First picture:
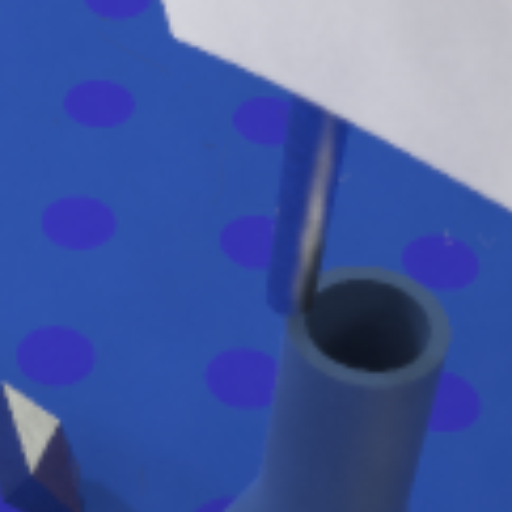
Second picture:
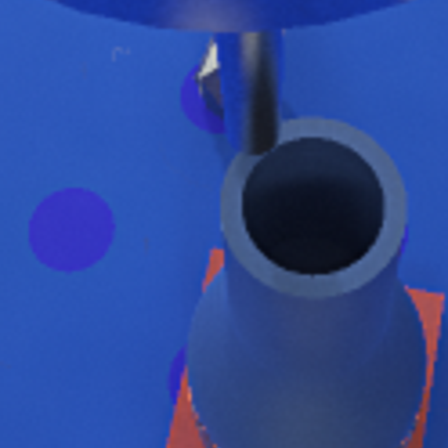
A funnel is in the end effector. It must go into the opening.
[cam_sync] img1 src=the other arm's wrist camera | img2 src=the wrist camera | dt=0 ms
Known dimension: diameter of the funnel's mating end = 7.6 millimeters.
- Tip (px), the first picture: [289, 298]
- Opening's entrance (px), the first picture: [367, 324]
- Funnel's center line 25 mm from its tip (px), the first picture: [313, 153]
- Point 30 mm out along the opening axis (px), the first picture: [404, 150]
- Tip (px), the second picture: [253, 129]
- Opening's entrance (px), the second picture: [313, 204]
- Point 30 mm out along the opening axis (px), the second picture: [318, 88]
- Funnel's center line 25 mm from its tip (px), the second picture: [249, 26]
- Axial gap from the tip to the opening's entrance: 2.4 mm
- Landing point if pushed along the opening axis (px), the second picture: [253, 138]
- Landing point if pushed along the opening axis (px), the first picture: [287, 311]
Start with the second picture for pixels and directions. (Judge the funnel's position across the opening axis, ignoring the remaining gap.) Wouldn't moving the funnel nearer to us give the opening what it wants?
Yes
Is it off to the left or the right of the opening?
left
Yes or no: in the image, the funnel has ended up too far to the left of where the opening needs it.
Yes
